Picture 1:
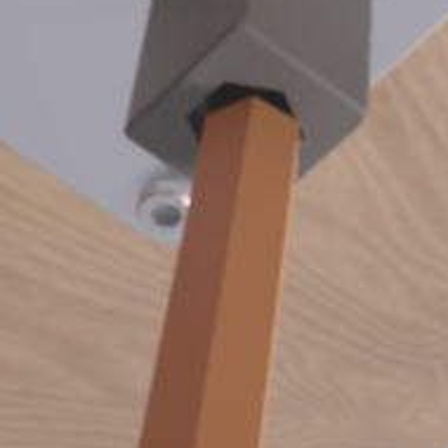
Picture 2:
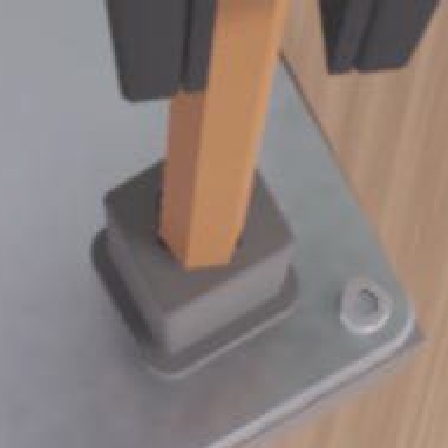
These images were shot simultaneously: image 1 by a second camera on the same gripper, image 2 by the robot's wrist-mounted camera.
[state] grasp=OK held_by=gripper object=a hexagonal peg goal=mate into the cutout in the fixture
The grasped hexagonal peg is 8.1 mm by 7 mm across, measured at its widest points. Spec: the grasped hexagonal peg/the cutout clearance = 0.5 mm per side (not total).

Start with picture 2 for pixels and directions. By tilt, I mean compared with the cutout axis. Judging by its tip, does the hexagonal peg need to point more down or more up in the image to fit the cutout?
up

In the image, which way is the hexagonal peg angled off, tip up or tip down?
Tip down

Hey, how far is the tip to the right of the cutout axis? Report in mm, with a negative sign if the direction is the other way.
+0.2

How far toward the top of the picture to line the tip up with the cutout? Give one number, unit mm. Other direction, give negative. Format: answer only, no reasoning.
+1.1

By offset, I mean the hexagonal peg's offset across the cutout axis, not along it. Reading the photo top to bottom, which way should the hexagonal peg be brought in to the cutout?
Toward the top

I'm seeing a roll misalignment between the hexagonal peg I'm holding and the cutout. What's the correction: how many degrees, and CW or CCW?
22° CCW

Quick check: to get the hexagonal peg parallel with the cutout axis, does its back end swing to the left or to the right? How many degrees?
left, 1°

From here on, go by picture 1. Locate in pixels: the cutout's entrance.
(245, 127)

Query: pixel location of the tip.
(251, 141)

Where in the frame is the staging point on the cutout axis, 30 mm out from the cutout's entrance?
(208, 420)

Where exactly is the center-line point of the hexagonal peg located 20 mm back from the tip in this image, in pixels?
(226, 301)

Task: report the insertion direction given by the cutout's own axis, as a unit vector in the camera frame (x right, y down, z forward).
[0.03, -0.55, 0.83]

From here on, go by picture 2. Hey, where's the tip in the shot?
(201, 229)

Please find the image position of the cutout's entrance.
(199, 219)

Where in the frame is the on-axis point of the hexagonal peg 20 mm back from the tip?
(212, 148)

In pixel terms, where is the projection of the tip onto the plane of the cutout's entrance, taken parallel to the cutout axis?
(201, 230)

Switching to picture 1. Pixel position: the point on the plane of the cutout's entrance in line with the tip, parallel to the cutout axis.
(252, 137)

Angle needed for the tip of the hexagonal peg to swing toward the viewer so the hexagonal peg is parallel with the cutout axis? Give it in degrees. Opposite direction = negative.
+6

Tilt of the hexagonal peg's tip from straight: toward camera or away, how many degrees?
Away, 6°
